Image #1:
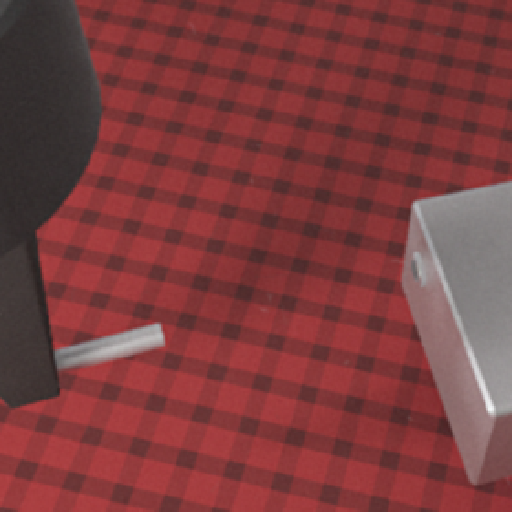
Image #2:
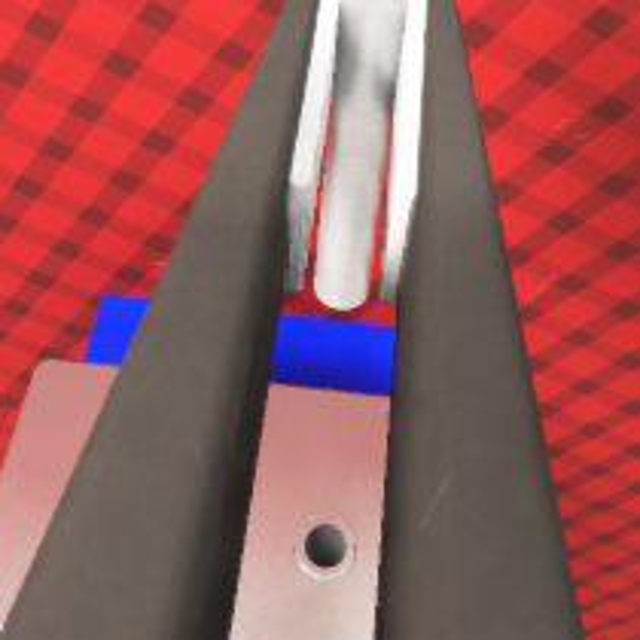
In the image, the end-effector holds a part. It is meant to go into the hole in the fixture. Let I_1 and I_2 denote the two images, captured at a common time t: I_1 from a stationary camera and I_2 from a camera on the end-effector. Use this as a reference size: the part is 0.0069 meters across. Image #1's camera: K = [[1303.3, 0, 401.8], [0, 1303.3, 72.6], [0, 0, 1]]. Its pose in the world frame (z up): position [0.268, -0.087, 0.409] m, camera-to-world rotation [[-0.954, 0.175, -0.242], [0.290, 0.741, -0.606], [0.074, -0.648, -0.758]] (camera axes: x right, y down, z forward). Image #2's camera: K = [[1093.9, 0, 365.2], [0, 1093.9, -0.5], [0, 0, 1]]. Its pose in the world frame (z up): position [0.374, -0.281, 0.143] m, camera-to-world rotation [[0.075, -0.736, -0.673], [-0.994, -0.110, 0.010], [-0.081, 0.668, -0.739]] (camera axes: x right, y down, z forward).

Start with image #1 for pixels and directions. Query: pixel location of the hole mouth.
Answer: (414, 270)

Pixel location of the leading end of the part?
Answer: (162, 334)

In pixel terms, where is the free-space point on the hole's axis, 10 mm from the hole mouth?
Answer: (383, 277)

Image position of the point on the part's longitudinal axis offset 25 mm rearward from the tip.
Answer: (76, 357)

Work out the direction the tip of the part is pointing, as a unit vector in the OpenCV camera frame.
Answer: [0.96, -0.22, 0.18]

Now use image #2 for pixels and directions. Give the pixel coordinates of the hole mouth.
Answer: (325, 545)

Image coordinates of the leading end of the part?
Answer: (341, 285)

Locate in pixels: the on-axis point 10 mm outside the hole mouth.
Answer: (328, 521)

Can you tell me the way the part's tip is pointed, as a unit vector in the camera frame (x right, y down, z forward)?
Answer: [-0.08, 0.79, 0.61]

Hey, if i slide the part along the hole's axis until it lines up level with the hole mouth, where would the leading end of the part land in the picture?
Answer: (314, 538)

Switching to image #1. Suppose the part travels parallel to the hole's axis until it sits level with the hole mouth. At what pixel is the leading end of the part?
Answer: (416, 277)

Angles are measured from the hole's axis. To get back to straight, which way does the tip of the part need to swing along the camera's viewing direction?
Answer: Away from the camera

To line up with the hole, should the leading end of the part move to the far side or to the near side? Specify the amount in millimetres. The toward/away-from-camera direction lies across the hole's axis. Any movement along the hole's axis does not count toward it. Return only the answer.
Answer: far side, 0.1 mm

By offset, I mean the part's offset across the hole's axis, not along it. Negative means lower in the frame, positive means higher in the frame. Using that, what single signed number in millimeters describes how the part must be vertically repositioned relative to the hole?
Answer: +2.2 mm

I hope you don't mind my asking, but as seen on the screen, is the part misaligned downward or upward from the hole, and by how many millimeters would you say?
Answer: Downward, 2.2 mm
